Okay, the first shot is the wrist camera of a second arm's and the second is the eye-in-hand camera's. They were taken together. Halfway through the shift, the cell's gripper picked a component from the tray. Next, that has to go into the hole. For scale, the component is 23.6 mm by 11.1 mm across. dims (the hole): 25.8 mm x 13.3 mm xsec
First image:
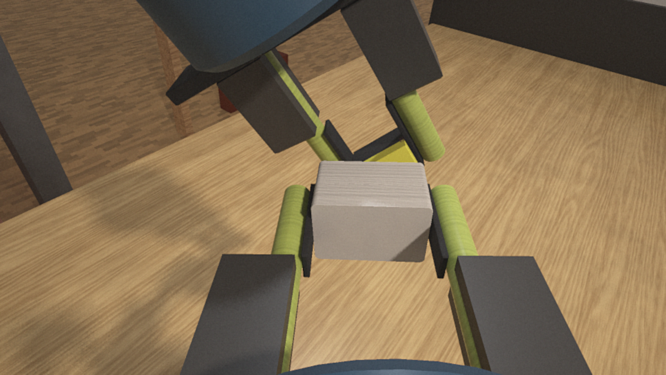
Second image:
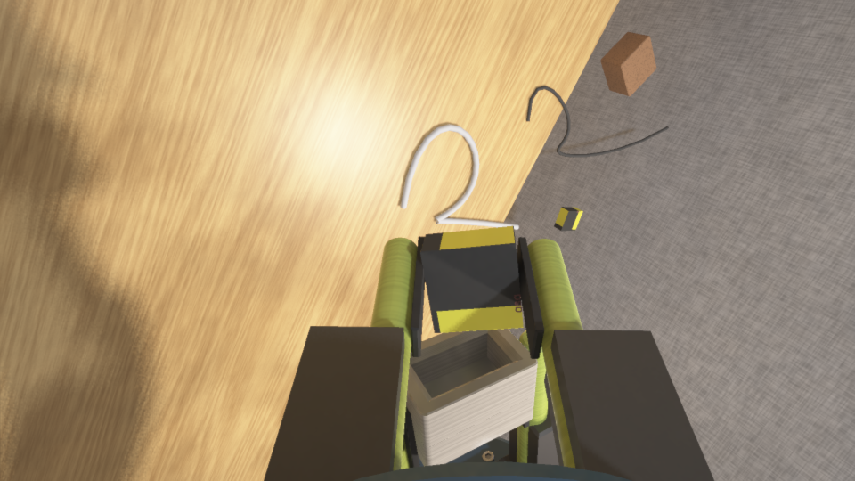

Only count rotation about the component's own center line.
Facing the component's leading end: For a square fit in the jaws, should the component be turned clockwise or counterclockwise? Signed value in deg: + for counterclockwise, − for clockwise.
-4.3

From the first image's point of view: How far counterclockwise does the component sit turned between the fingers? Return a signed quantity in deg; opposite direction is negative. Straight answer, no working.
4.3

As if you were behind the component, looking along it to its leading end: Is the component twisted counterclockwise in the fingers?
no

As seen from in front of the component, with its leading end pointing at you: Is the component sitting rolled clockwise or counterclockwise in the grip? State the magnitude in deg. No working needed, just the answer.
counterclockwise, 4.3°
